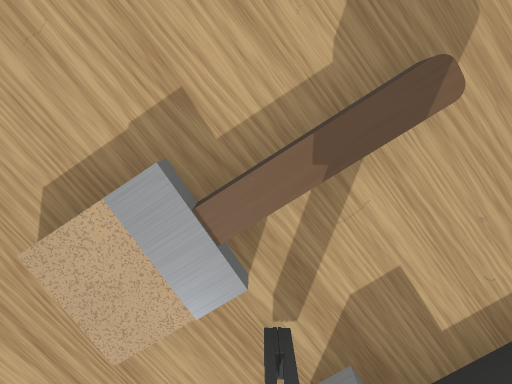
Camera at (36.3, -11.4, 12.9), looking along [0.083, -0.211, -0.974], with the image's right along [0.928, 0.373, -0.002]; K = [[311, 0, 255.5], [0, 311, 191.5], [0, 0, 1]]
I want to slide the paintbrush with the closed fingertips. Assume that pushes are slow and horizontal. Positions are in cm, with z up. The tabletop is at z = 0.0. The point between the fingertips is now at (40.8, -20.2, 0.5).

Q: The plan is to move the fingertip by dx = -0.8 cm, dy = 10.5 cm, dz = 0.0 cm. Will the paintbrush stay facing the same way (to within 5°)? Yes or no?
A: No

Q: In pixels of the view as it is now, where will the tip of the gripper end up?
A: (363, 112)

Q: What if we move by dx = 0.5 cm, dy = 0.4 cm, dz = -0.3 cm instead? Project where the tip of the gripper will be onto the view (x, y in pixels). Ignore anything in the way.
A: (289, 332)
